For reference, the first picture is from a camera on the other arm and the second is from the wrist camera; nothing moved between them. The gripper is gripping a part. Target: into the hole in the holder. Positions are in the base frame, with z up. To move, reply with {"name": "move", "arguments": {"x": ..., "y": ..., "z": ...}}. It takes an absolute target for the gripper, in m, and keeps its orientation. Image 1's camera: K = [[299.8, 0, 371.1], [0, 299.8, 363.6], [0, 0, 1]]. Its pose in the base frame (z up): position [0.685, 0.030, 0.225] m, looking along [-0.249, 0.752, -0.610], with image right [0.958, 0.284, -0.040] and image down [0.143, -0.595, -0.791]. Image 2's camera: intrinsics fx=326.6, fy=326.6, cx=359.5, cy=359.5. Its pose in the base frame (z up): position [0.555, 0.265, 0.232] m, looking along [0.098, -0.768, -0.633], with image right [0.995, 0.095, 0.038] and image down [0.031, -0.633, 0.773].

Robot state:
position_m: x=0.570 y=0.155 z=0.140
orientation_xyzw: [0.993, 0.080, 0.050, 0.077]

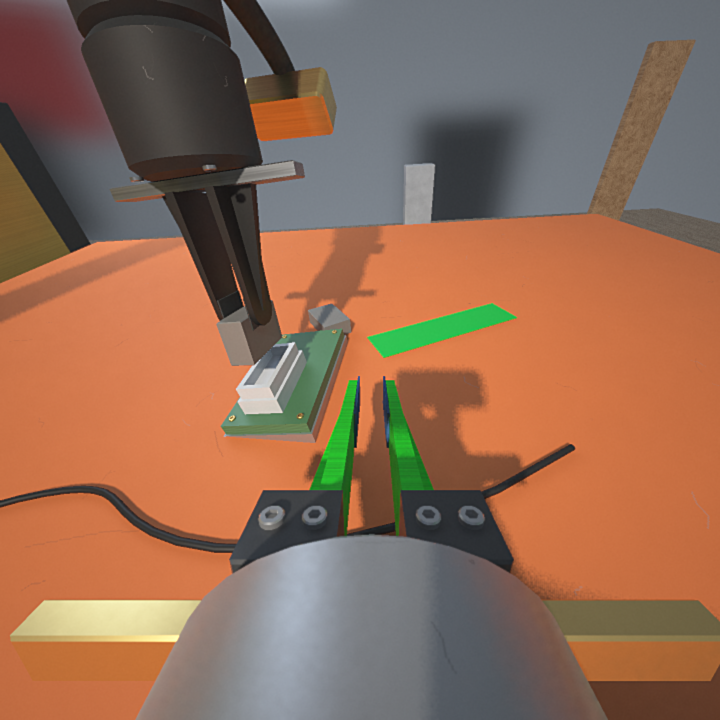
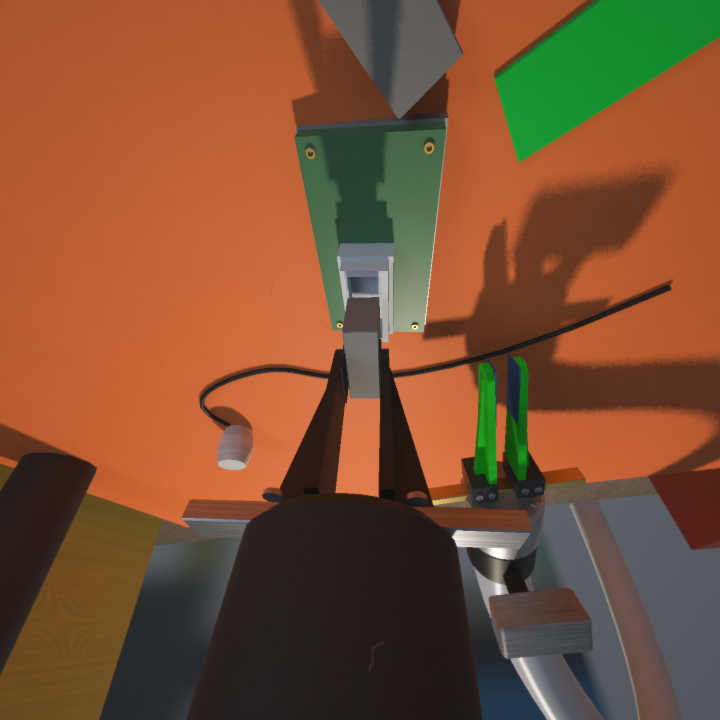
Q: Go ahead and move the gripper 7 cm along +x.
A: {"name": "move", "arguments": {"x": 0.640, "y": 0.155, "z": 0.140}}

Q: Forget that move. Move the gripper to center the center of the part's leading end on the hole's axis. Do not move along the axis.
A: {"name": "move", "arguments": {"x": 0.569, "y": 0.158, "z": 0.140}}

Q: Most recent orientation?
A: [0.993, 0.080, 0.050, 0.077]
